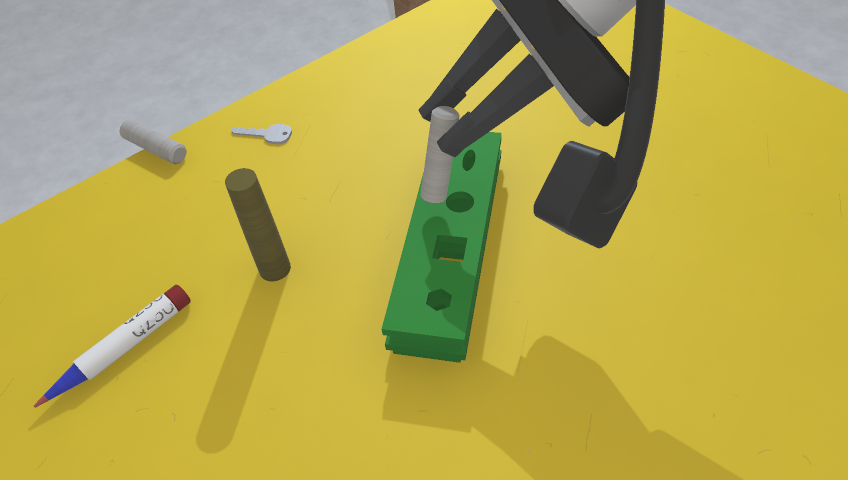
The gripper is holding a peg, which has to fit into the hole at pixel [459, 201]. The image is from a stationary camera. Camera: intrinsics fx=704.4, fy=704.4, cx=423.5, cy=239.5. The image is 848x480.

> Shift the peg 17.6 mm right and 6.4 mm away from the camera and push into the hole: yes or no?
No. Swing the peg's tail end 11° left and 15° towards the camera, pivoting on its bottom. Then make that move, and push it straight in.

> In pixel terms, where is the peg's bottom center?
[433, 198]

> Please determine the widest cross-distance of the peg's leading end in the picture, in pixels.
20 px

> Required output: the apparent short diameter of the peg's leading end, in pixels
10 px

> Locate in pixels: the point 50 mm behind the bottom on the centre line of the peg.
[443, 129]

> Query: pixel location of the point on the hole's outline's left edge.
[445, 202]

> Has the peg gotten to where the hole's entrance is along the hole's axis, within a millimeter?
No

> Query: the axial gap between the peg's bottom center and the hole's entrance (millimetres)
11.8 mm

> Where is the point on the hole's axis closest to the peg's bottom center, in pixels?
[459, 189]

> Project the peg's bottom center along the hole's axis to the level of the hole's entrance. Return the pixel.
[434, 210]

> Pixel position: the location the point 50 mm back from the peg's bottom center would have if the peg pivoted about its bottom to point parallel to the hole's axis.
[428, 141]
